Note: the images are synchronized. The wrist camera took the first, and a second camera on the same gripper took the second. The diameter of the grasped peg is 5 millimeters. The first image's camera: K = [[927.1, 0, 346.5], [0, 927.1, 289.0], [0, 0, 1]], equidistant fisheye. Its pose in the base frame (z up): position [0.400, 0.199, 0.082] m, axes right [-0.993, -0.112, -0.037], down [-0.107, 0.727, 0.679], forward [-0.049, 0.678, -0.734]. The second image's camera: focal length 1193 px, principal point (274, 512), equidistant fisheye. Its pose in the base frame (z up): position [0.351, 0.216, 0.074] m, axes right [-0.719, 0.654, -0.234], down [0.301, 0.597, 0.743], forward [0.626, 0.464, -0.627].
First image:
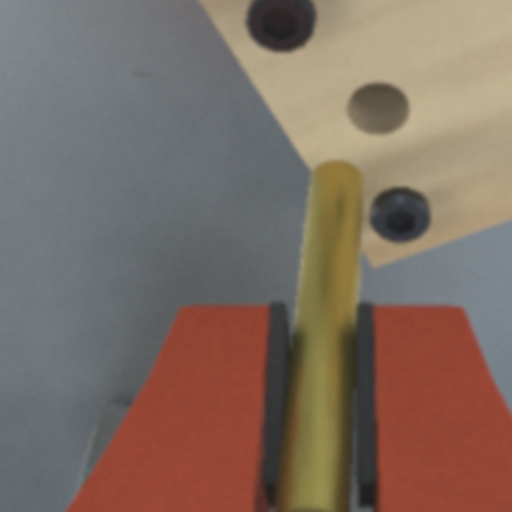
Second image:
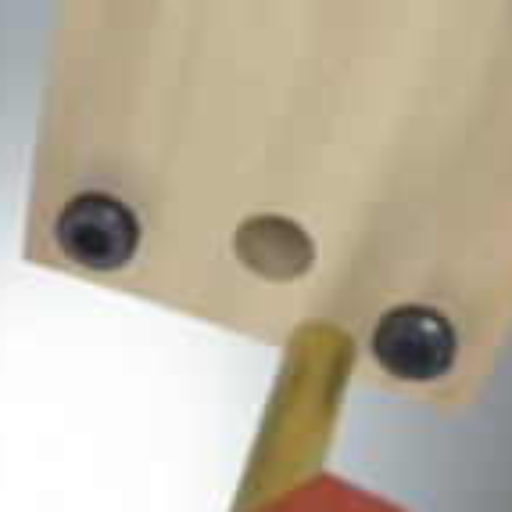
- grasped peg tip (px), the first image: (337, 181)
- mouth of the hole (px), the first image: (378, 109)
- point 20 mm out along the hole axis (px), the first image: (375, 256)
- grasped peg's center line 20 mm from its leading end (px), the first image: (325, 335)
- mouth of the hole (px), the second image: (274, 248)
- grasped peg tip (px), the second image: (322, 347)
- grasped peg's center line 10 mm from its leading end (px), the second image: (290, 448)
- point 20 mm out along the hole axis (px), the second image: (189, 464)
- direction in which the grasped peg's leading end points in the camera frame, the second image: [0.23, -0.74, 0.63]
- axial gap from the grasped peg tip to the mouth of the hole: 0.2 mm
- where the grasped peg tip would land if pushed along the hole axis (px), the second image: (322, 346)
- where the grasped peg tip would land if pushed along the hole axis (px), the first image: (337, 180)
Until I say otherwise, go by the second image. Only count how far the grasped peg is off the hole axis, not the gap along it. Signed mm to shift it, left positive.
5.4 mm
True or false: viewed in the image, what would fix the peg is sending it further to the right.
False
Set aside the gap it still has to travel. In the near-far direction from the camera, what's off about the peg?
It's too far from the camera.
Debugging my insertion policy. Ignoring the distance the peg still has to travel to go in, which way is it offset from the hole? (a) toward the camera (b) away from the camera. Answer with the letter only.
b
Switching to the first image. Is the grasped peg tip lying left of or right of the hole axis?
left
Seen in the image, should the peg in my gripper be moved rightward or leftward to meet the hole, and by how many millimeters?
Rightward, 3.4 mm
